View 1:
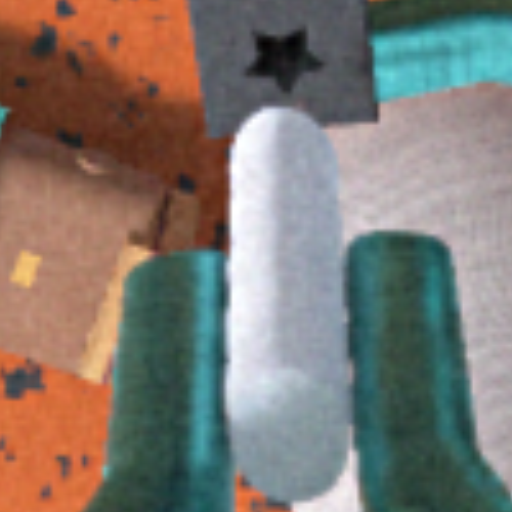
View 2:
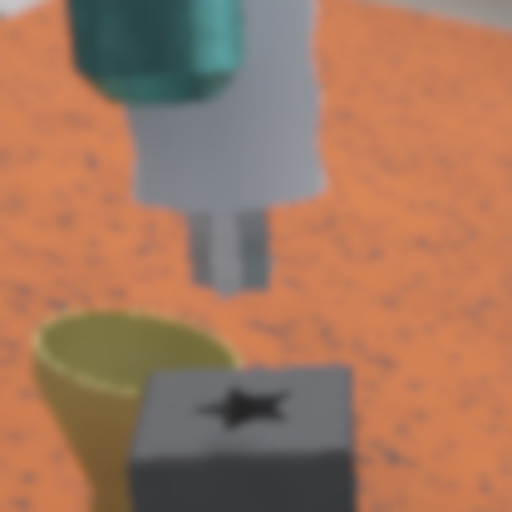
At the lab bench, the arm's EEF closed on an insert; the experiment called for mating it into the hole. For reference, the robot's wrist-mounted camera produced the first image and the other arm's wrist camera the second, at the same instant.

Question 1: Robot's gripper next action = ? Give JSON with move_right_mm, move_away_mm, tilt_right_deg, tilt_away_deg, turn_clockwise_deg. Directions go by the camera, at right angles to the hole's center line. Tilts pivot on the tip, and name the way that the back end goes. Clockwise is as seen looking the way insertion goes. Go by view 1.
{"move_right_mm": 0.0, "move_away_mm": 0.0, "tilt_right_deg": 0, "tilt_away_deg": 0, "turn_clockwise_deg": 0}
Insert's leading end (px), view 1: x=285, y=124
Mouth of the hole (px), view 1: x=284, y=60
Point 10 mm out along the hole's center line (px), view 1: x=285, y=143
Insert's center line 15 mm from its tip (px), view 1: x=287, y=270
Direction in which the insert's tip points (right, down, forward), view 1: [-0.04, -0.54, 0.84]
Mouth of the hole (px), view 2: x=245, y=407
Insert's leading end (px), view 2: x=236, y=284
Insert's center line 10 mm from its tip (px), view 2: x=223, y=117
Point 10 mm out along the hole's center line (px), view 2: x=233, y=250
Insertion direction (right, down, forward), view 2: [0.05, 0.92, 0.39]
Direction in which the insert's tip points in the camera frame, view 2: [0.05, 0.92, 0.39]
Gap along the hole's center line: 8 mm
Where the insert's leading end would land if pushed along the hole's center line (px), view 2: x=245, y=407
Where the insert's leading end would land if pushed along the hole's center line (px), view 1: x=284, y=60
